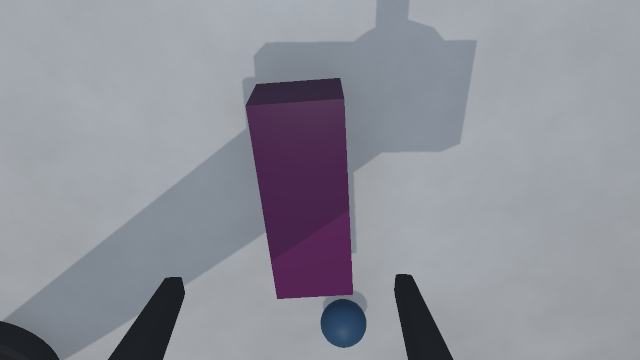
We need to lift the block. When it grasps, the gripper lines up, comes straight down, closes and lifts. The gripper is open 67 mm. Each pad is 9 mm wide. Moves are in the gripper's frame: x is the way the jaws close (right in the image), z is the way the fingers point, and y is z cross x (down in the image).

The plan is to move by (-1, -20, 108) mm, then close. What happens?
It's held firmly, and lifts cleanly.

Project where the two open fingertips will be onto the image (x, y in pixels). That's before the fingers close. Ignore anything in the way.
(234, 113) and (361, 112)

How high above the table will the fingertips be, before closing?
12 mm
